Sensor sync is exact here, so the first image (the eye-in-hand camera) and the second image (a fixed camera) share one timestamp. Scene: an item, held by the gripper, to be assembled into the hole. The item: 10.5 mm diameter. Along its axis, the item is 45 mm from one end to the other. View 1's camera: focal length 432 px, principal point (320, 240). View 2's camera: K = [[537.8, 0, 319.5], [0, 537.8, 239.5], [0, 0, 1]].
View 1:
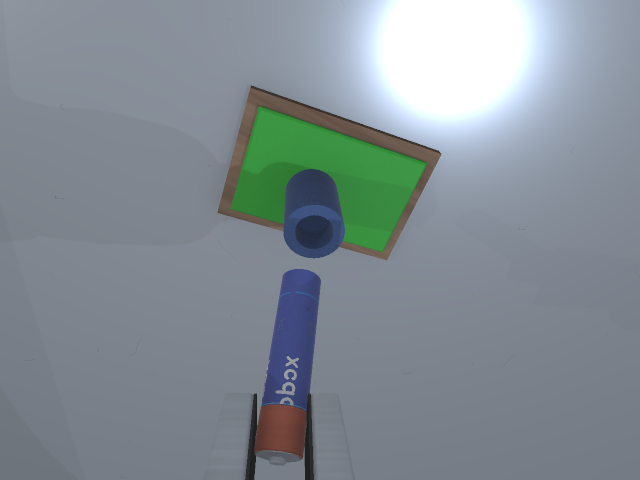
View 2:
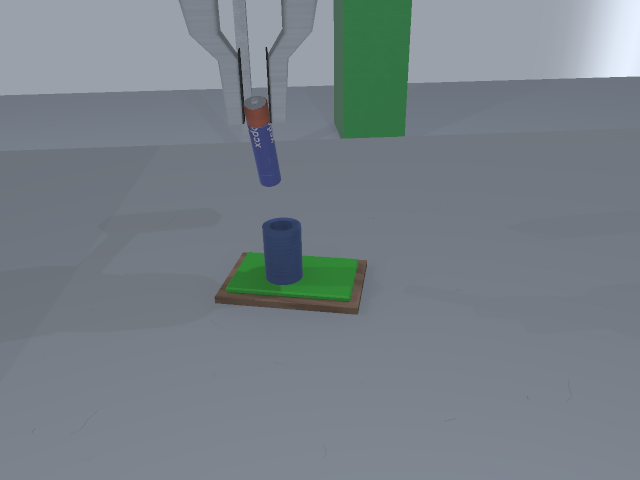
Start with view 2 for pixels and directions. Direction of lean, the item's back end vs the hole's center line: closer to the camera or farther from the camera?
closer
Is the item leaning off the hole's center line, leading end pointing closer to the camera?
no
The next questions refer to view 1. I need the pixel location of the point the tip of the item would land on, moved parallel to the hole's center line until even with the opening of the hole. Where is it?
(300, 233)
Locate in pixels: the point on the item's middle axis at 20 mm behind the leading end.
(292, 348)
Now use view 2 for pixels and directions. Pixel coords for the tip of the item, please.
(270, 180)
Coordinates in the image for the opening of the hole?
(281, 225)
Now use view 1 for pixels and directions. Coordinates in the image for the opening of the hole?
(314, 232)
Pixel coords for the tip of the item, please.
(301, 278)
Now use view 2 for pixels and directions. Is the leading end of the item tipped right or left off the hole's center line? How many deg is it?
5.9° right
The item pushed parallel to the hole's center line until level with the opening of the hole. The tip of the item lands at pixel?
(273, 226)
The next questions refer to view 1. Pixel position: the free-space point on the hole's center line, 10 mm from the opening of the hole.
(315, 249)
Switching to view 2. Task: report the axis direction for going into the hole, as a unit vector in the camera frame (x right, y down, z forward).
[0.02, 0.90, 0.44]
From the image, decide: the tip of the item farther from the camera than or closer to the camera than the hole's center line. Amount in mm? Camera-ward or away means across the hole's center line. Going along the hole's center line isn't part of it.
0 mm
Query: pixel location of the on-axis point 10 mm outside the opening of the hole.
(280, 207)
